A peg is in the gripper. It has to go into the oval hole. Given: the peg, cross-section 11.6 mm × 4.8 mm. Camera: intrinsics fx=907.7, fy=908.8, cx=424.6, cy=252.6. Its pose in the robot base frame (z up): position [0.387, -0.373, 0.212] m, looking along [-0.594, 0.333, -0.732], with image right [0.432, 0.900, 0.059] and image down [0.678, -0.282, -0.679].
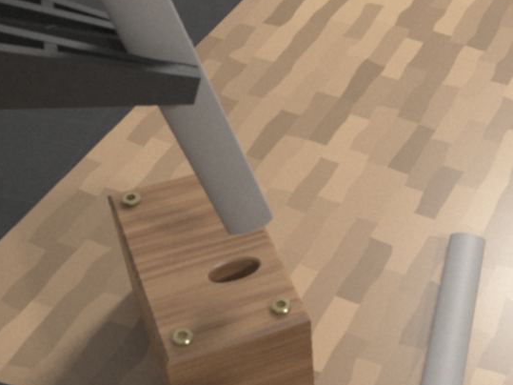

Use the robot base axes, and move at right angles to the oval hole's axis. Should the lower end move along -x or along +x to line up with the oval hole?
-x
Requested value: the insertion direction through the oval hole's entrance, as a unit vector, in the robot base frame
[0.00, 0.00, -1.00]
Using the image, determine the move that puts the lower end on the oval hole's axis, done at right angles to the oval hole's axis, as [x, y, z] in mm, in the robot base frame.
[-1.9, -5.2, 0.0]
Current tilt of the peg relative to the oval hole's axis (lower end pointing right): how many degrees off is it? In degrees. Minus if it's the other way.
14
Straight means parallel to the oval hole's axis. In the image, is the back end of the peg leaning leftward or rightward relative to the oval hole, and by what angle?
Leftward, 14°
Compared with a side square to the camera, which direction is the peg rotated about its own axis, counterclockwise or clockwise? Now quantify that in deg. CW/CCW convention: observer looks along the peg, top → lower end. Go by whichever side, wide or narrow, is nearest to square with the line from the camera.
clockwise, 9°
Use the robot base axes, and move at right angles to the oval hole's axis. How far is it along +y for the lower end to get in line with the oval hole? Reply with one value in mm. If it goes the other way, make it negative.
-5.2
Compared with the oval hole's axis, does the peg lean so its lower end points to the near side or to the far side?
far side
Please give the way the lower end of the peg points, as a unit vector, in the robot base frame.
[0.01, 0.25, -0.97]
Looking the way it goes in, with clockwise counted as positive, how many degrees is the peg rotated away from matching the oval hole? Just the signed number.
+8
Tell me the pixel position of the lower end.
[250, 224]
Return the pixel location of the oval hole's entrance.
[233, 269]
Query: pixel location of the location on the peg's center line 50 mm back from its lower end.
[168, 64]
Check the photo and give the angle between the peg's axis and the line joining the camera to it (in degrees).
44°
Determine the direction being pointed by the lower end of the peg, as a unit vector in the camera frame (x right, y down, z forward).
[0.17, 0.60, 0.78]
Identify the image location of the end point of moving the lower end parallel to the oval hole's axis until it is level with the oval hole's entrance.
[255, 268]
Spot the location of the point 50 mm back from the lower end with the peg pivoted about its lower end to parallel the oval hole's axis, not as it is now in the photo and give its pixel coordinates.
[229, 46]
